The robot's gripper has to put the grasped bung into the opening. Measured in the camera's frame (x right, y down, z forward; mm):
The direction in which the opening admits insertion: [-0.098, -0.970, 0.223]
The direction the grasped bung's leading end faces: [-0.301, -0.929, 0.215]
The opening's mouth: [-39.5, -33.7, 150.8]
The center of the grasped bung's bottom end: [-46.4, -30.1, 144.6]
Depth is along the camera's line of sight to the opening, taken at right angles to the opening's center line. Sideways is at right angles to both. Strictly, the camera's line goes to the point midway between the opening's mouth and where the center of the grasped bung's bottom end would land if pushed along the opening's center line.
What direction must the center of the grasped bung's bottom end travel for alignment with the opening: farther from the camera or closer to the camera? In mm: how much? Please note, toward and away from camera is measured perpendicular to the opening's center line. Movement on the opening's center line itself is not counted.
3.1 mm farther
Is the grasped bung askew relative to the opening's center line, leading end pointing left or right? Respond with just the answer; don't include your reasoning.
Left
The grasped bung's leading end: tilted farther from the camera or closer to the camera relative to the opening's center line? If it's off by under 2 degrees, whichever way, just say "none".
Farther
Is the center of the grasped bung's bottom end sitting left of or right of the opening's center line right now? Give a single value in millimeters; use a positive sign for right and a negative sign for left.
-8.4
